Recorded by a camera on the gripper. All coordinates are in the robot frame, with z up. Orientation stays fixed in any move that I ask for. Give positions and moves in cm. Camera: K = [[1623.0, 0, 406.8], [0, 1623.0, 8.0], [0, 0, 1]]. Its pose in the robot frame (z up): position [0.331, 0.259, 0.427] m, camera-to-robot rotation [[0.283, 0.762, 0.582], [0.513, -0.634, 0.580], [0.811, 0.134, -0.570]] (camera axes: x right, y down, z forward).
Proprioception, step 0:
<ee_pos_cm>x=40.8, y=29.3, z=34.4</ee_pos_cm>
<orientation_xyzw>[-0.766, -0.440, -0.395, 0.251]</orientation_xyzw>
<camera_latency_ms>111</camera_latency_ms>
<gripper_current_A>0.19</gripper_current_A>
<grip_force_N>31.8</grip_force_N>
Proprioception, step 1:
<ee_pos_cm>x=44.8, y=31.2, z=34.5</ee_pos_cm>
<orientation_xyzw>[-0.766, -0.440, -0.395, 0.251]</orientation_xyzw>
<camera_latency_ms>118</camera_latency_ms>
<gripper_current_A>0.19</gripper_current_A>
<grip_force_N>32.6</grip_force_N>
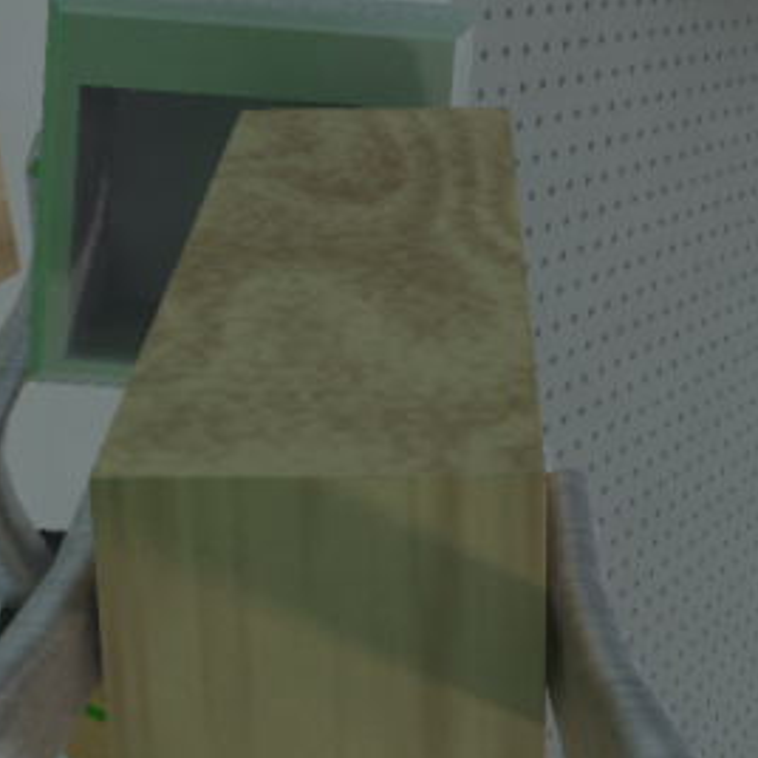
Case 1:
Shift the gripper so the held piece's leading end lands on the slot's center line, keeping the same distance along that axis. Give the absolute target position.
x=44.3, y=30.0, z=32.7
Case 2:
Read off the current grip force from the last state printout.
32.6 N
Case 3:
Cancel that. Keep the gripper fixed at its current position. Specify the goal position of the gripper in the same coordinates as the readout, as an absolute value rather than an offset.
x=44.8, y=31.2, z=34.5
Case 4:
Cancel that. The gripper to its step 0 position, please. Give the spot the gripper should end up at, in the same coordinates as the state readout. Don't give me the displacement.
x=40.8, y=29.3, z=34.4
